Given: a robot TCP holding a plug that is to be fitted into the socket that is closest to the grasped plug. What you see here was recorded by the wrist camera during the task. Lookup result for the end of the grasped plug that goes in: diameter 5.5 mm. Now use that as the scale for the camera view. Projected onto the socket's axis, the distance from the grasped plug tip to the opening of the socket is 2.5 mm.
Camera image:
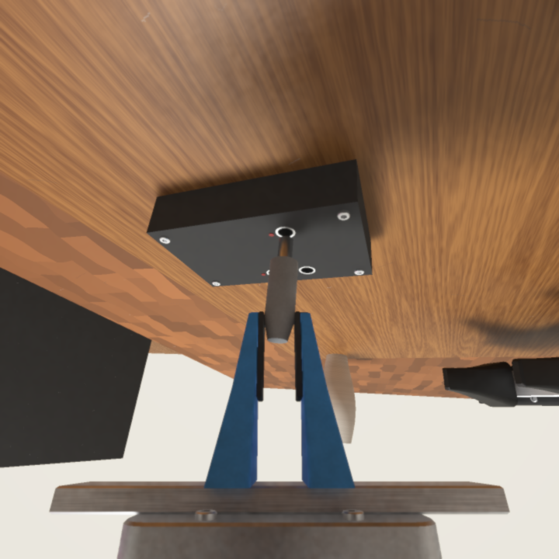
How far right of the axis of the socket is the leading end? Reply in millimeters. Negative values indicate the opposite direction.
0.5
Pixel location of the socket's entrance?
(285, 232)
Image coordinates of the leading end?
(286, 237)
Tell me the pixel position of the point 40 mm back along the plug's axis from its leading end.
(277, 338)
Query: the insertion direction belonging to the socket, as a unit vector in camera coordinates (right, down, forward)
[0.08, -0.90, 0.42]
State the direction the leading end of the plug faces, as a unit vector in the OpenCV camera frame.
[0.08, -0.91, 0.42]
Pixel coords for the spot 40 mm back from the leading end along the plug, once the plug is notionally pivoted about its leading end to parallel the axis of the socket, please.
(278, 338)
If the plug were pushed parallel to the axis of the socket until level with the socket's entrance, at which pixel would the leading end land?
(286, 232)
